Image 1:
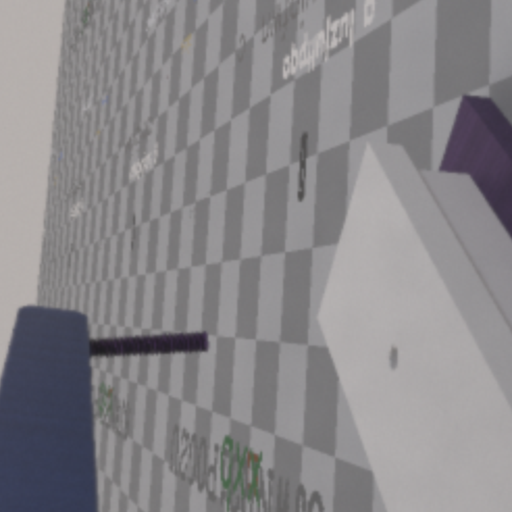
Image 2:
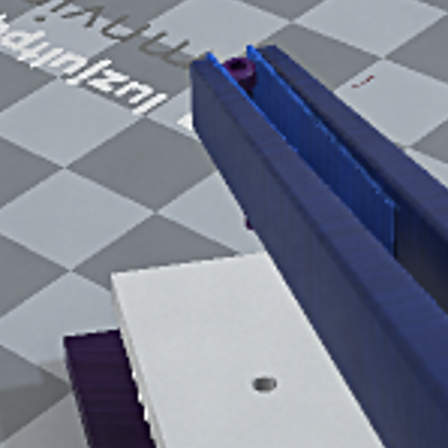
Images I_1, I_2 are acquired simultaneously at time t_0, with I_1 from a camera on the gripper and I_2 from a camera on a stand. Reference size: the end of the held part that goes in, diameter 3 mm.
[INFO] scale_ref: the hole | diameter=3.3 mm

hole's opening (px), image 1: (392, 357)
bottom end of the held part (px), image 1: (206, 341)
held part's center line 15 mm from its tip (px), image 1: (97, 347)
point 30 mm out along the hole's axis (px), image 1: (180, 341)
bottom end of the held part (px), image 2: (256, 224)
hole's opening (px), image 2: (264, 383)
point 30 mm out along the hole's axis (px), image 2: (268, 205)
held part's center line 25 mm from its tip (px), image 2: (236, 67)
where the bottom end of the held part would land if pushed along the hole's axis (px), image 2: (253, 376)
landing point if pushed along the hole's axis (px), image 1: (387, 355)
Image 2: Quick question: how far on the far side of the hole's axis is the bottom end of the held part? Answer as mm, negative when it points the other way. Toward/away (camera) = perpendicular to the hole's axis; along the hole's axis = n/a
1.5
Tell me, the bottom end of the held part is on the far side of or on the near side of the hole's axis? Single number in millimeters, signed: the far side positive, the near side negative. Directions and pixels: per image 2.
1.5
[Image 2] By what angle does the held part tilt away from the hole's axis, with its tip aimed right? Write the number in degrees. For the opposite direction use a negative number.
6.5
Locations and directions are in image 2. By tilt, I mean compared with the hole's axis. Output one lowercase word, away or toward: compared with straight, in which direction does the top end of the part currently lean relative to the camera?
toward
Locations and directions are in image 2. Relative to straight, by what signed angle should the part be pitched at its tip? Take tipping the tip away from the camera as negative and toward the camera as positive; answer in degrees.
+4.3°
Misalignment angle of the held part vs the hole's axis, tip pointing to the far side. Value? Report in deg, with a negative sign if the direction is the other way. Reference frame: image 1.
-2.5
